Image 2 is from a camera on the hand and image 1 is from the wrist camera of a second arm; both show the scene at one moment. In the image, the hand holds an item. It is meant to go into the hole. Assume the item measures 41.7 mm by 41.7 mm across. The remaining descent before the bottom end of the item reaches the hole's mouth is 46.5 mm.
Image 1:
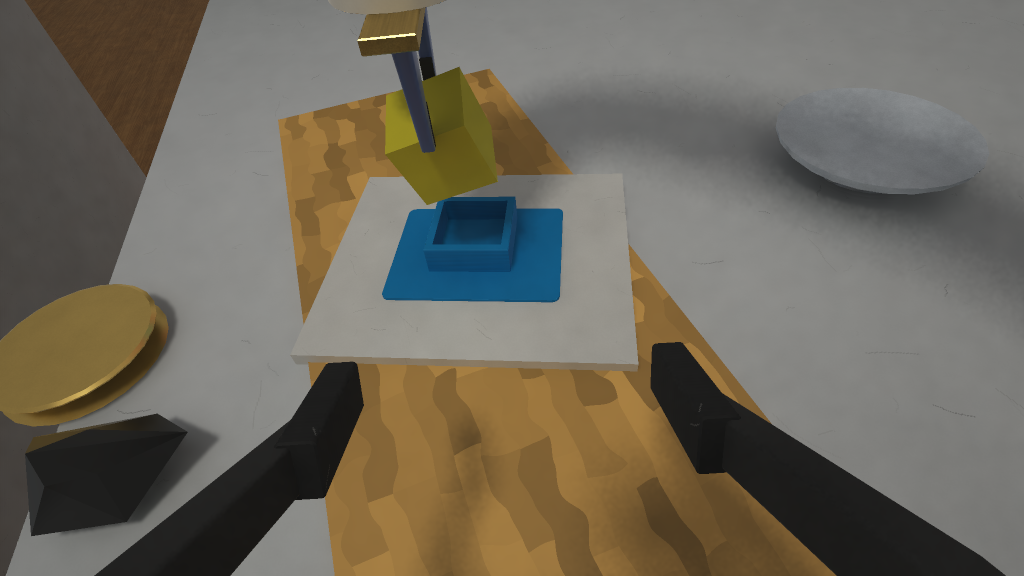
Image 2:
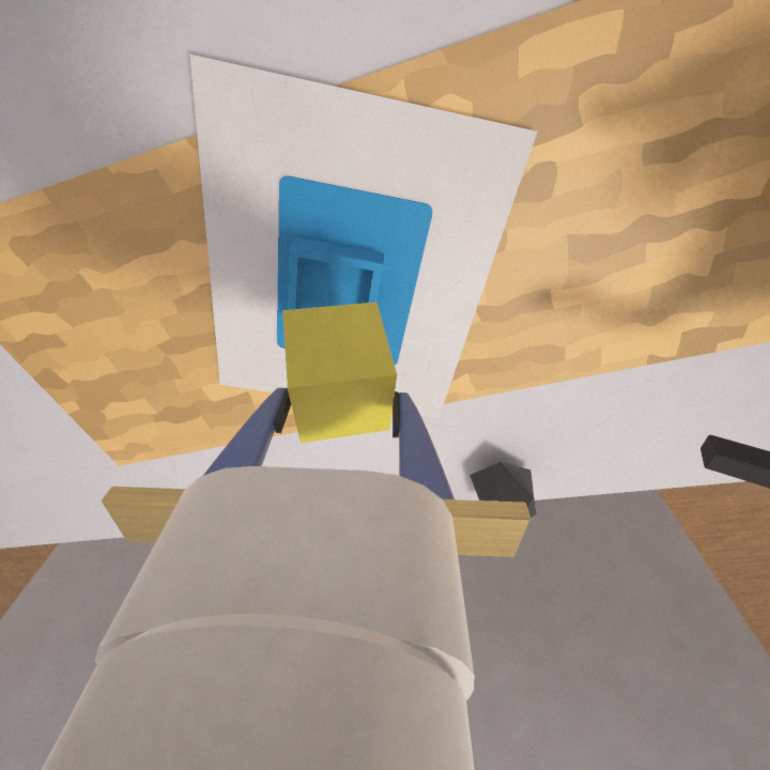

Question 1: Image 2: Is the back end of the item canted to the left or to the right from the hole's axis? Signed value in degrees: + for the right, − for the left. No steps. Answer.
18
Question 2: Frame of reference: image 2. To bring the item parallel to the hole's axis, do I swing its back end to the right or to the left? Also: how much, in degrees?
18 degrees left
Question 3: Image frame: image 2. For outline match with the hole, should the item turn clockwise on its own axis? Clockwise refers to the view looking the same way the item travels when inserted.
Yes
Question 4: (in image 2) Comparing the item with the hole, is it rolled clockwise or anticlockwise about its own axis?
Anticlockwise
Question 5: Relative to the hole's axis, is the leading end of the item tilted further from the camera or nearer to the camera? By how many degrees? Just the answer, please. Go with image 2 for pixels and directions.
12 degrees nearer
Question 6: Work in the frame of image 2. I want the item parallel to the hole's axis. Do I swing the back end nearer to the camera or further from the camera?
Nearer
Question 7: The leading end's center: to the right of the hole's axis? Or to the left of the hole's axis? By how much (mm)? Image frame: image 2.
6.2 mm right
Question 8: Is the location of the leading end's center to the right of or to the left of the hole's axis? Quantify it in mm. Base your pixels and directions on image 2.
6.2 mm right
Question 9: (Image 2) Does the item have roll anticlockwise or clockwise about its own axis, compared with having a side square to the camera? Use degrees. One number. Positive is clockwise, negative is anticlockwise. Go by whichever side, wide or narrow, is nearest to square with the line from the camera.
4
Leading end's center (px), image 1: [459, 164]
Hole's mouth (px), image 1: [471, 221]
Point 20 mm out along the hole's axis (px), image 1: [466, 196]
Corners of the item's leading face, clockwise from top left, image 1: [425, 149], [491, 125], [497, 181], [427, 205]
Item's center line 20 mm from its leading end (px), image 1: [443, 140]
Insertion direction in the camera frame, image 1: [0.08, 0.68, 0.73]
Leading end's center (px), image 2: [332, 339]
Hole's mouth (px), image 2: [332, 298]
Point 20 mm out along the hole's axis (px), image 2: [327, 314]
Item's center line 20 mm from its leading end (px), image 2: [338, 370]
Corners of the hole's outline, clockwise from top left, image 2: [297, 256], [373, 270], [362, 336], [294, 324]
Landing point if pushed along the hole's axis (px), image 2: [343, 299]
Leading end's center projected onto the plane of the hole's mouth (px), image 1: [470, 228]
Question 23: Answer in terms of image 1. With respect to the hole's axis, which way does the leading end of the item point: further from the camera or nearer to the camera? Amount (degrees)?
12 degrees further
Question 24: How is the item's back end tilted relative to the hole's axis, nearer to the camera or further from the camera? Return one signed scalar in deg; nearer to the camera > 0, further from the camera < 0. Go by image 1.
12
